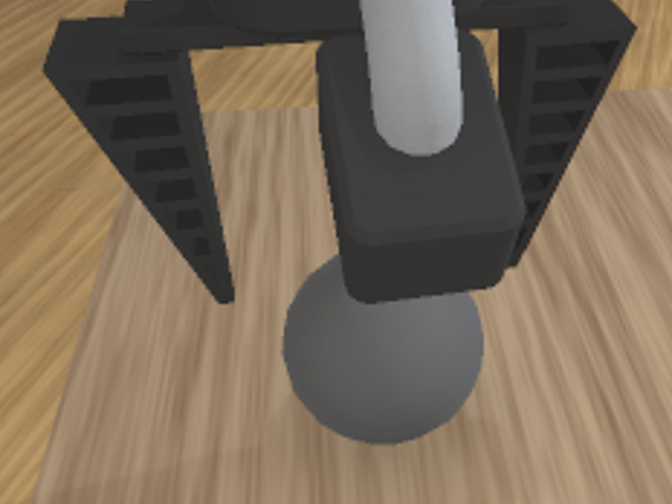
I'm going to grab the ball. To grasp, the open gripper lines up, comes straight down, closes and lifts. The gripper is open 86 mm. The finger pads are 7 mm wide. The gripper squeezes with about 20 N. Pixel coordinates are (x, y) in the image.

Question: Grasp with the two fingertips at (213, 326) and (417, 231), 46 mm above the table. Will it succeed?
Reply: No
